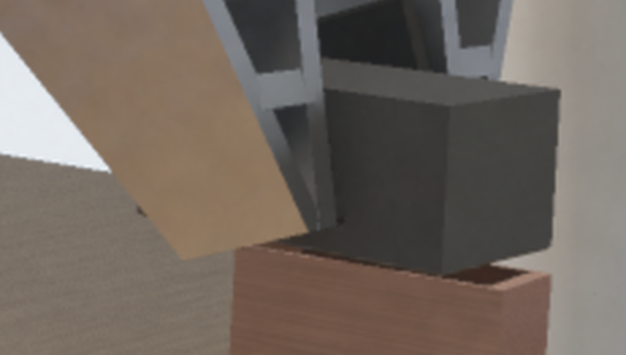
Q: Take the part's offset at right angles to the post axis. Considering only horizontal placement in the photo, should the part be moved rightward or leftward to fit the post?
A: It should be moved rightward.
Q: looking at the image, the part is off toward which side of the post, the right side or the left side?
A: the left side
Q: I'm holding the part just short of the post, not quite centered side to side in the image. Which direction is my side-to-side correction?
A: Rightward.
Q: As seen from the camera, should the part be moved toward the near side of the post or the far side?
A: far
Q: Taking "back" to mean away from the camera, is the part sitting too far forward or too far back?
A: too far forward
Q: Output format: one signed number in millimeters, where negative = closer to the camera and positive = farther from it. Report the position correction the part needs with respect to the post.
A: 1.9
